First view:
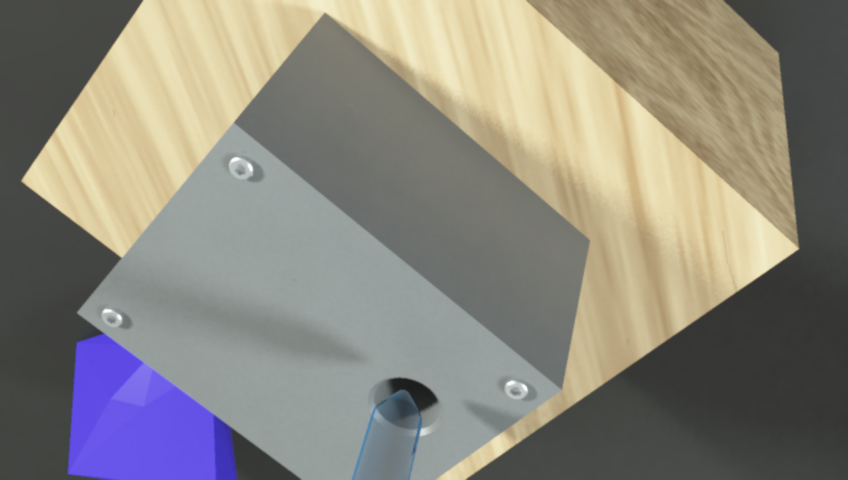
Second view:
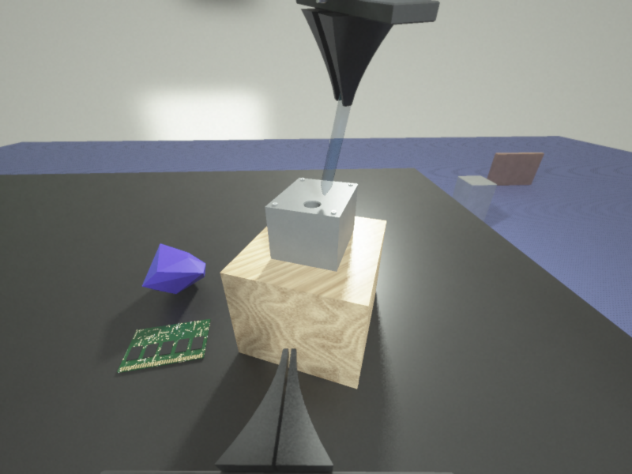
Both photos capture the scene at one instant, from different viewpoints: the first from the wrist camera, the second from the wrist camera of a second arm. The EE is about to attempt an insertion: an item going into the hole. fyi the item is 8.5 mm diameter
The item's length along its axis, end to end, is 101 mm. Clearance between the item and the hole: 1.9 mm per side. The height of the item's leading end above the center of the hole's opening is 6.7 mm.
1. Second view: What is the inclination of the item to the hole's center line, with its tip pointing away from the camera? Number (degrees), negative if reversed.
2
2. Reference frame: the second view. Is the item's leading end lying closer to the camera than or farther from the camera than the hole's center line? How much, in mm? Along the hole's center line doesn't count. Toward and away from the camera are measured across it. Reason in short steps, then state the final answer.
The second view: tip at x=324, y=194, hole at x=312, y=204
The first view: tip at x=403, y=395, hole at x=405, y=407
Let g be the gap along the axis, d the offset away from the second view's camera, and s the offset to the right in the second view
s ≈ 9.0 mm
In the second view it looks 6.9 mm out along the axis: 0.92 g + 0.4 d - 0.01 s = 6.9
In the first view it looks -1.1 mm across the axis (right is positive): -0.99 d + 0.11 s = -1.1
Solving: g = 6.7 mm, d = 2.1 mm
=> 2.1 mm farther
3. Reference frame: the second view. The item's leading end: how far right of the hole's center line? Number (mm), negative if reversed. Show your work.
Tip at x=324, y=194, hole at x=312, y=204
Gap along the axis ≈ 6.7 mm
Pushed straight in, it lands at x=323, y=203
Its miss has a component of 11.9 px right
Scale that way ≈ 1.32 px/mm
Offset = 11.9 / 1.32 = 9.0 mm
=> 9.0
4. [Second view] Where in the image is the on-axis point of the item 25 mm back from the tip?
x=331, y=162
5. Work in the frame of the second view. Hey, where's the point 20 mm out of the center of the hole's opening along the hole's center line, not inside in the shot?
x=311, y=178
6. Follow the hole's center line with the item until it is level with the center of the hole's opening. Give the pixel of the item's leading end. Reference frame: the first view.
x=412, y=369
